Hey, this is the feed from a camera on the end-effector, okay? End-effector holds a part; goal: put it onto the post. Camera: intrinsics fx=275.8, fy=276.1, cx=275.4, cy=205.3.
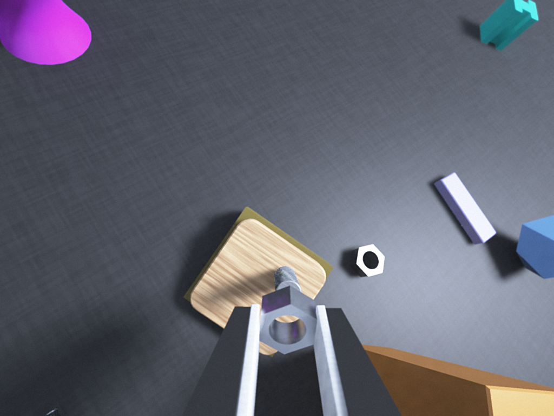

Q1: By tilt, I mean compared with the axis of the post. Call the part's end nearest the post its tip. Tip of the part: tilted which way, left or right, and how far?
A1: 6° to the right
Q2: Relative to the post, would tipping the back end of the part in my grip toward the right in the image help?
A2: Yes
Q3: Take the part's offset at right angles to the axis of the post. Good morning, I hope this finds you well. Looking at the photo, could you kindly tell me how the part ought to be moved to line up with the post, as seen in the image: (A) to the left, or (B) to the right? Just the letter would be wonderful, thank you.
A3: B
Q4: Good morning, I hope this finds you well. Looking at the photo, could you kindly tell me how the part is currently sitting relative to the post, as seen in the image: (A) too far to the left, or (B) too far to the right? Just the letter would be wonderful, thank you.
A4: A
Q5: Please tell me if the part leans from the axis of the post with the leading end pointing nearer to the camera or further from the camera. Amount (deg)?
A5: 20 degrees nearer
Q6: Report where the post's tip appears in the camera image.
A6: x=288, y=293
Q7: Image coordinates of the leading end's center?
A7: x=286, y=309
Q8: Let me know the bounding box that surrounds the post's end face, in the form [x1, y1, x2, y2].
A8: [275, 280, 301, 306]
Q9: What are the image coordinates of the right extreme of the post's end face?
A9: x=301, y=291
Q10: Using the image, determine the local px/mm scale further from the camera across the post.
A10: 2.7
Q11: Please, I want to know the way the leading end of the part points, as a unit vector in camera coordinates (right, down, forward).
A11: [0.01, -0.36, 0.93]
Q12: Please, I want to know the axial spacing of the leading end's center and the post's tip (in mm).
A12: 15
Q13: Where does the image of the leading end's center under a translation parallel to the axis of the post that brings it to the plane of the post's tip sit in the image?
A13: x=284, y=293
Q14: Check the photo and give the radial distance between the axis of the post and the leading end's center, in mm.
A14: 2
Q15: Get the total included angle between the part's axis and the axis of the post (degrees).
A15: 21
